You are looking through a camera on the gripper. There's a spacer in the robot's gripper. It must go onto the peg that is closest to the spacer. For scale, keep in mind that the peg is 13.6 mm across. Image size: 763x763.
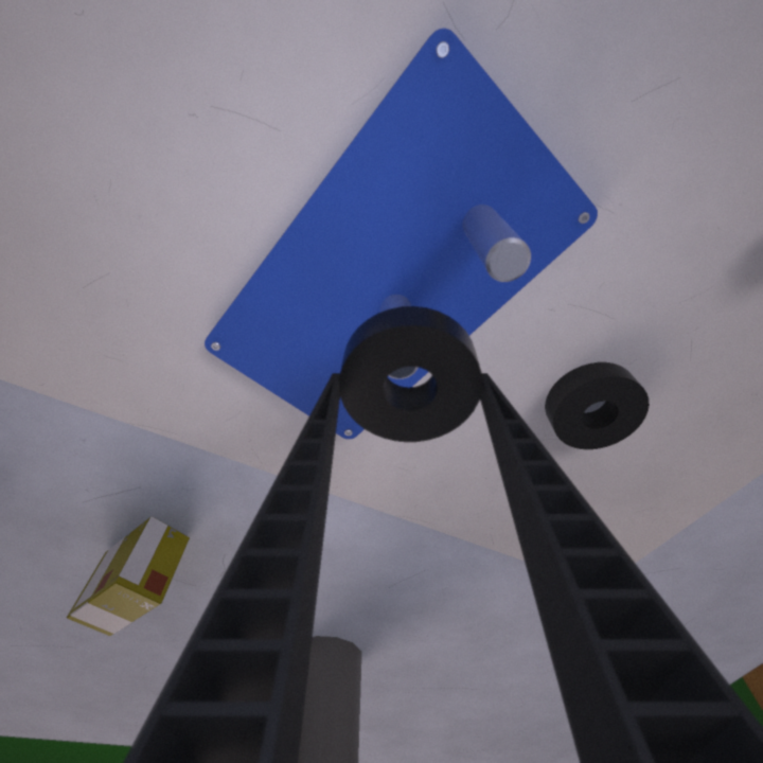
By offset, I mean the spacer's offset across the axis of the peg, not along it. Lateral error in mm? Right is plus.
3.2 mm
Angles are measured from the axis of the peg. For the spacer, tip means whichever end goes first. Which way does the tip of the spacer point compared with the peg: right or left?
Right
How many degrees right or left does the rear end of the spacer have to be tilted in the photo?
2° right.
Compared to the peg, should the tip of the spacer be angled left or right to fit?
Left.
